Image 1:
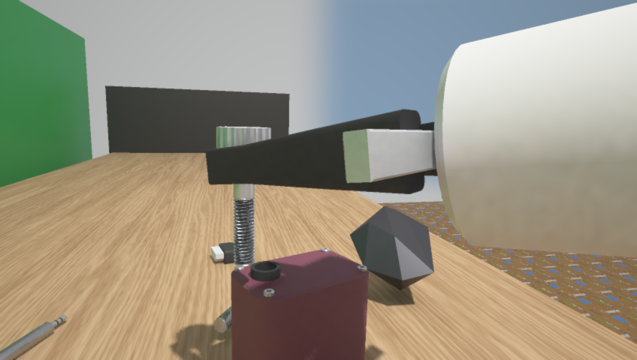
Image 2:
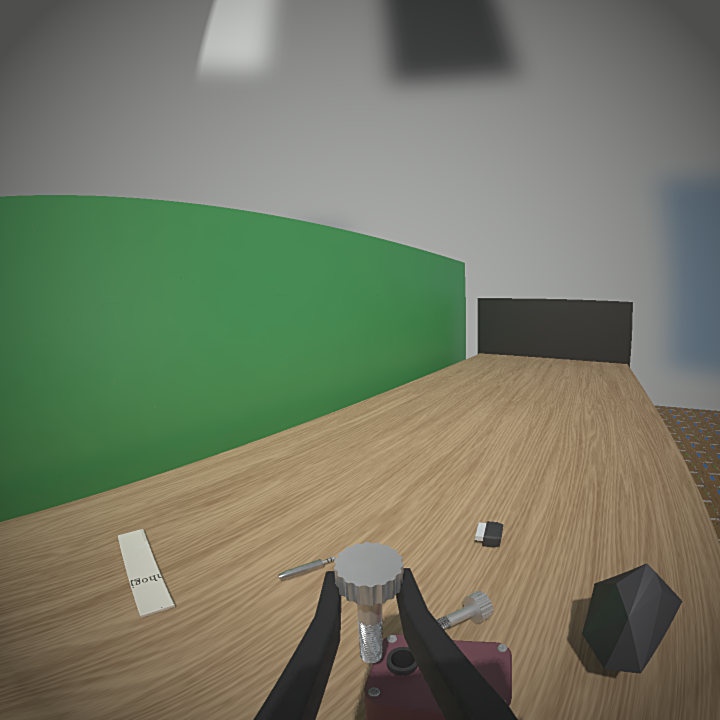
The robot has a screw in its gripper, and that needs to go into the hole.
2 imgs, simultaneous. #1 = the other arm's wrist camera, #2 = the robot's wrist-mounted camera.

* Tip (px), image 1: [244, 263]
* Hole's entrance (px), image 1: [265, 266]
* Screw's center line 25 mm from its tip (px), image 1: [244, 211]
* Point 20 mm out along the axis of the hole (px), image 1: [265, 228]
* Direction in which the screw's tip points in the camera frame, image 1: [-0.03, 0.99, 0.15]
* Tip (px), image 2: [371, 655]
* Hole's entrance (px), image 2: [402, 658]
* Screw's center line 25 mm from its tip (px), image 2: [370, 626]
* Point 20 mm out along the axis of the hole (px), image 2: [404, 637]
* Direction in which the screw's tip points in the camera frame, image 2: [0.03, 0.99, 0.15]
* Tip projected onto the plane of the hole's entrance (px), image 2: [371, 661]
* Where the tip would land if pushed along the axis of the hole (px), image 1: [244, 275]

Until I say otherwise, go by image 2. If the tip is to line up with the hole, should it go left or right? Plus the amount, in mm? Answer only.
14.5 mm right

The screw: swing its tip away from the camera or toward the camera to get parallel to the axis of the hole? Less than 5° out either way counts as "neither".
neither

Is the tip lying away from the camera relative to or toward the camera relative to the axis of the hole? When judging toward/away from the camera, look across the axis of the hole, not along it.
Toward

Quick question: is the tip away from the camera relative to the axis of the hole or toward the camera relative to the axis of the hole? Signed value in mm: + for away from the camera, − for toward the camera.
-1.9

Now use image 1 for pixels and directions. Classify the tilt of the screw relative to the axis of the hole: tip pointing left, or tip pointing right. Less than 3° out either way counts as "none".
none
